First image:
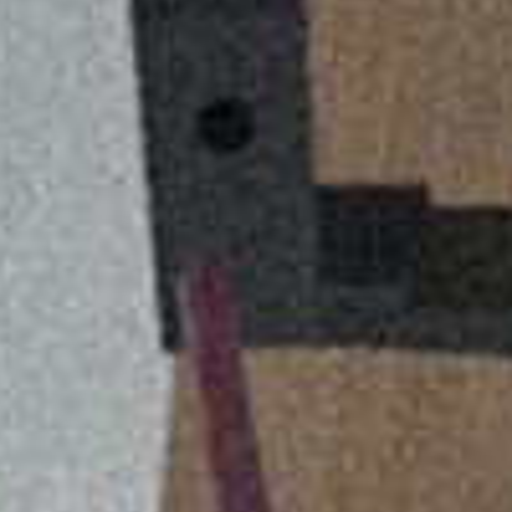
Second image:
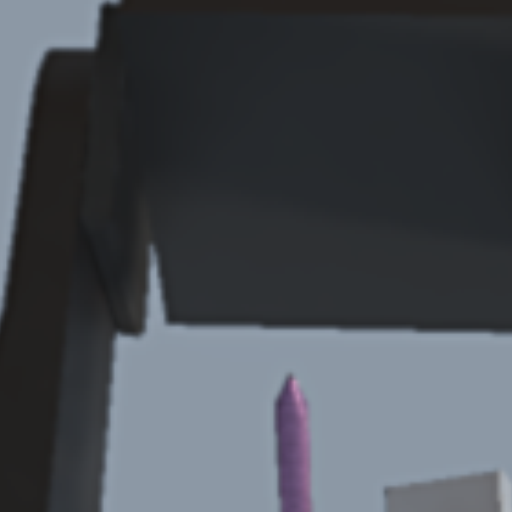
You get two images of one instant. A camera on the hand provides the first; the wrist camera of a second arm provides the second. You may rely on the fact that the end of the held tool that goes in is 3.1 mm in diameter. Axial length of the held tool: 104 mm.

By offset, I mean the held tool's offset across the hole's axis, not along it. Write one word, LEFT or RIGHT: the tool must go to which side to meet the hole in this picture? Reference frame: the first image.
RIGHT
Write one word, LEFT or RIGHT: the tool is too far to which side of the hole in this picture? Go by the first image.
LEFT
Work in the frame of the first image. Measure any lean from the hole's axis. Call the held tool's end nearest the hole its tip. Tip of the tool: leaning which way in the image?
Left
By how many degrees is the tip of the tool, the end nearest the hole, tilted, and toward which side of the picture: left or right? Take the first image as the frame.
6° to the left
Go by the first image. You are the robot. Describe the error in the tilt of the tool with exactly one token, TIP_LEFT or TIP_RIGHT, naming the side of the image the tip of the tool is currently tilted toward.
TIP_LEFT
